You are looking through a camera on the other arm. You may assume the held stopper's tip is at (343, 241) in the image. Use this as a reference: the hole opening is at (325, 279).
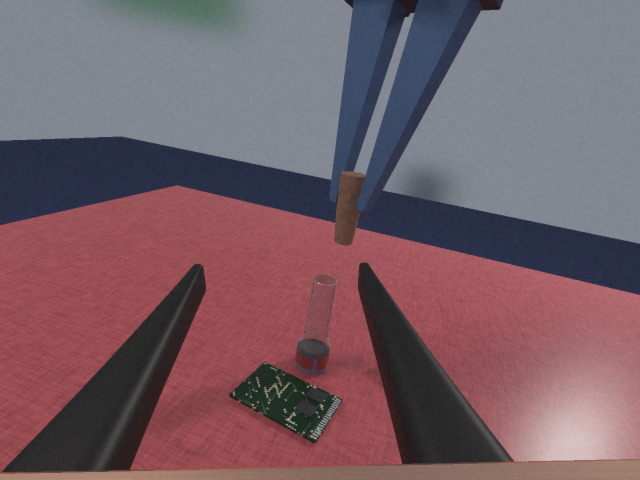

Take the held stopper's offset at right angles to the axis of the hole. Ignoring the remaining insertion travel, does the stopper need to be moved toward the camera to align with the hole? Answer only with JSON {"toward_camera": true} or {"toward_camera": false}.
{"toward_camera": false}
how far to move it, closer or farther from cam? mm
farther, 12.8 mm
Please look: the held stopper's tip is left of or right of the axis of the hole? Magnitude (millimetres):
right, 7.2 mm
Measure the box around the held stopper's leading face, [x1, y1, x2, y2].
[334, 238, 352, 245]
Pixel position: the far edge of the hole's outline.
(326, 274)
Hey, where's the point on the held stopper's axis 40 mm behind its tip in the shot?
(353, 178)
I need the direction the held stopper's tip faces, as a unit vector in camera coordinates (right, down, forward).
[-0.13, 0.93, 0.33]
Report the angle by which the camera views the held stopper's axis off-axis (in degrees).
70°
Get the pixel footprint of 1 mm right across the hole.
1.5
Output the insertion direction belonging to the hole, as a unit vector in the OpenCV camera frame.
[-0.15, 0.94, 0.31]
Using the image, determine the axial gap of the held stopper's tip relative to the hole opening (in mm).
33.3 mm
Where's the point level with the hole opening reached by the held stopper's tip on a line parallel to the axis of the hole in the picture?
(334, 289)
